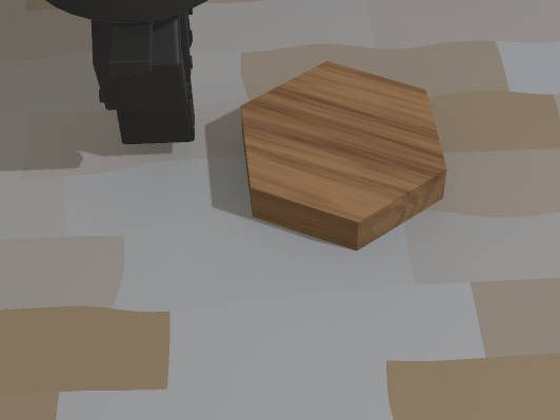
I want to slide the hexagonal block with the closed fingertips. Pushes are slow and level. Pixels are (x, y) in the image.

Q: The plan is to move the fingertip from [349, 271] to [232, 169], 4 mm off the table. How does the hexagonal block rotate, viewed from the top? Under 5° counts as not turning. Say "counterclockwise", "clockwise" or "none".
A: clockwise
